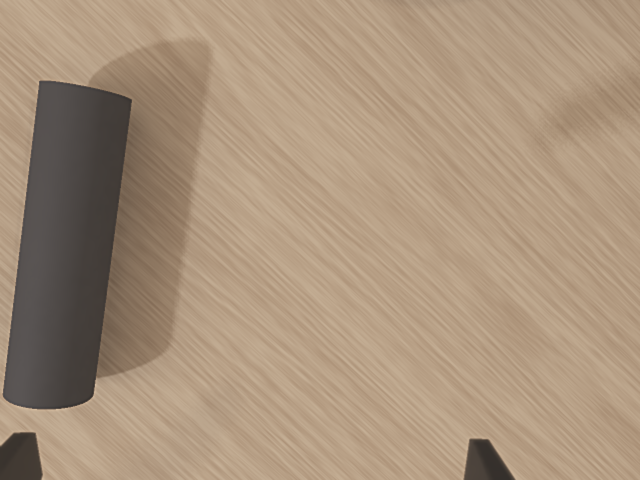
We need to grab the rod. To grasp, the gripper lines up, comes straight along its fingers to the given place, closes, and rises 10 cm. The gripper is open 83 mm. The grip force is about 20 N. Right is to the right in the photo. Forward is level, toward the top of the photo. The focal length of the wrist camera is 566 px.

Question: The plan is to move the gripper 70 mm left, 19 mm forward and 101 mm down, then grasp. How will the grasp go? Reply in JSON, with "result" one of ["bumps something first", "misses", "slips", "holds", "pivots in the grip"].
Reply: {"result": "holds"}

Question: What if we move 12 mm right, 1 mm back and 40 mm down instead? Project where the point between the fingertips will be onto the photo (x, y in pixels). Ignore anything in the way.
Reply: (312, 389)

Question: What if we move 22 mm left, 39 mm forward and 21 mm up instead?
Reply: (95, 272)

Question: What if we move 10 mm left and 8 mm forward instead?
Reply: (202, 418)

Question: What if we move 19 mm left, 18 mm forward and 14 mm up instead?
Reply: (130, 395)
